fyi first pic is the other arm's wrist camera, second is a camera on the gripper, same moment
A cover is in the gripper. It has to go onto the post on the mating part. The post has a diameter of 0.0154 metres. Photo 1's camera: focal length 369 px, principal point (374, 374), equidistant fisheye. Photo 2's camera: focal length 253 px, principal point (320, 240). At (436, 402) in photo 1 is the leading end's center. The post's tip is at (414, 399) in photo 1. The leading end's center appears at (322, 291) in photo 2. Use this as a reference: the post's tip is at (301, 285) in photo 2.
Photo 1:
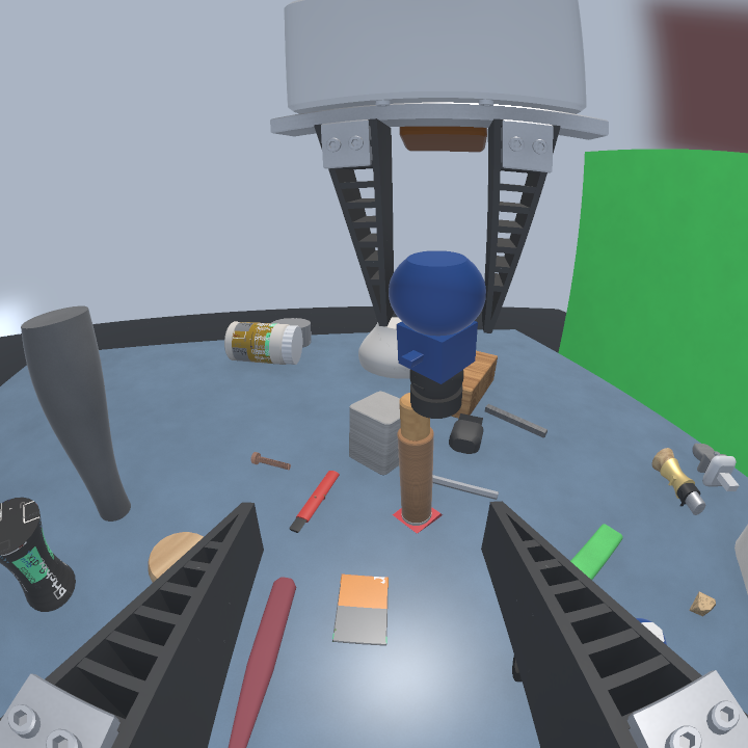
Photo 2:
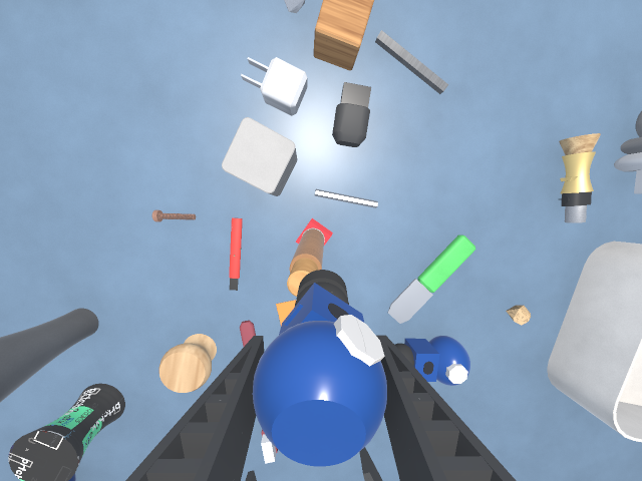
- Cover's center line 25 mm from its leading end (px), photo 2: (321, 321)
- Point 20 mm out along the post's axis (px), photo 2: (296, 305)
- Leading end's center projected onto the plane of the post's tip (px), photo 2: (322, 290)
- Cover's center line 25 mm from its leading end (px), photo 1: (437, 358)

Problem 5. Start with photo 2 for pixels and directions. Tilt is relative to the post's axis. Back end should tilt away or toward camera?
toward
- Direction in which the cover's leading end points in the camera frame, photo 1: [0.08, 0.83, 0.55]
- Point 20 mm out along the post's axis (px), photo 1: (413, 363)
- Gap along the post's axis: 0.7 mm
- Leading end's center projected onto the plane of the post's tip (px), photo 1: (436, 403)
